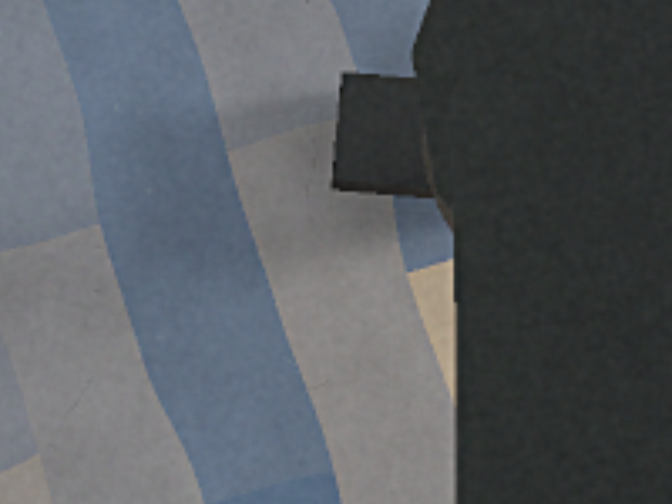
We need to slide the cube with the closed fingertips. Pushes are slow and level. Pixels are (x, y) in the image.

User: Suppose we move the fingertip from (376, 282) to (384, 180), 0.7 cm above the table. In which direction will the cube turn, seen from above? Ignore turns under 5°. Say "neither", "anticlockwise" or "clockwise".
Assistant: neither
